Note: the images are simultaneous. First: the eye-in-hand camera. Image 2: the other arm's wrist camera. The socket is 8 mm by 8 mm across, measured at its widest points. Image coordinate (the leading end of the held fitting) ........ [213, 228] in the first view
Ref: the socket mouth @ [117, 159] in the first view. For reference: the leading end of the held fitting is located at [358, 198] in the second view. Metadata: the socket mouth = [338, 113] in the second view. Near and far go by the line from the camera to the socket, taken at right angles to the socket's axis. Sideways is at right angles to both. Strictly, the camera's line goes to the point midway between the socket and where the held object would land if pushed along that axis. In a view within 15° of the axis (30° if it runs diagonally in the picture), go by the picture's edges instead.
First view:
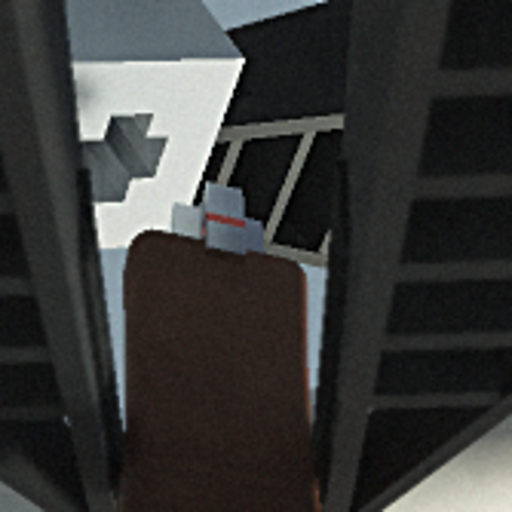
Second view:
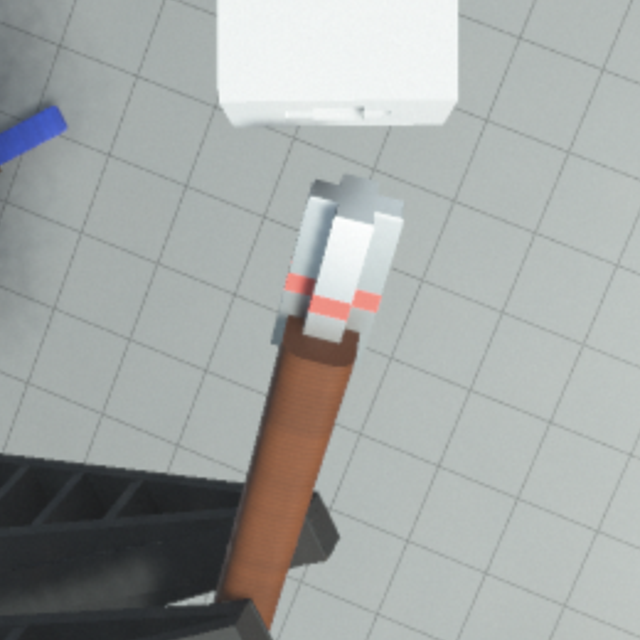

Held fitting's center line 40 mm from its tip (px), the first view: [218, 468]
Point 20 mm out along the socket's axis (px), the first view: [238, 336]
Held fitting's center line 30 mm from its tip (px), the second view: [271, 507]
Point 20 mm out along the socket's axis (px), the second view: [339, 376]
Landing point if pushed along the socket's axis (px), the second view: [357, 105]
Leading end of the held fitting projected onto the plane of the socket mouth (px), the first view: [173, 171]
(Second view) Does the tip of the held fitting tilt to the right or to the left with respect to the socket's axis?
Right
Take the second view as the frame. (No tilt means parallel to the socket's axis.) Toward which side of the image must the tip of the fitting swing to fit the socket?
Left
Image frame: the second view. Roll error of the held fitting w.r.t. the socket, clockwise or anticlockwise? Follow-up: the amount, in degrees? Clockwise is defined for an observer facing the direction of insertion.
Anticlockwise, 1°
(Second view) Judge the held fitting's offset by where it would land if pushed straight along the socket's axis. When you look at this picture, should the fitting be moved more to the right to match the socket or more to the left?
left
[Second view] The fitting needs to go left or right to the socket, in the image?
Left
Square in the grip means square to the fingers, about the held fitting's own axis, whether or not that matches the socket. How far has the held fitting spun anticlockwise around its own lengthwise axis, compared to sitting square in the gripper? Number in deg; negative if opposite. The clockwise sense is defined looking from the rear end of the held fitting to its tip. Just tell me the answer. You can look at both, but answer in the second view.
-15
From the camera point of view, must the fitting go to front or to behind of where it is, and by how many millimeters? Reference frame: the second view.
To behind, 5.6 mm
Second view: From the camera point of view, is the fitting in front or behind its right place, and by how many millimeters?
In front, 5.6 mm
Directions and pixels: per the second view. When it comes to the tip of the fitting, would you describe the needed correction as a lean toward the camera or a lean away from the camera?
Away
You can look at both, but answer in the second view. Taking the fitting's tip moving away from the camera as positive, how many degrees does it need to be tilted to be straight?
33°
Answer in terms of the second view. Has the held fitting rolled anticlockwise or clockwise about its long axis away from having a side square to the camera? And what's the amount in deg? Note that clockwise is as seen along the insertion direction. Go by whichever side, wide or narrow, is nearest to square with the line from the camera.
Clockwise, 3°
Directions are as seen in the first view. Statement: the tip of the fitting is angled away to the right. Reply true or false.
true
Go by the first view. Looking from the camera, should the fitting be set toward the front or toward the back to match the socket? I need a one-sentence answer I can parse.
It should be set toward the front.
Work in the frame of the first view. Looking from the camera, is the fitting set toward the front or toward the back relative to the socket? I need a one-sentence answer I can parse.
It is set toward the back.
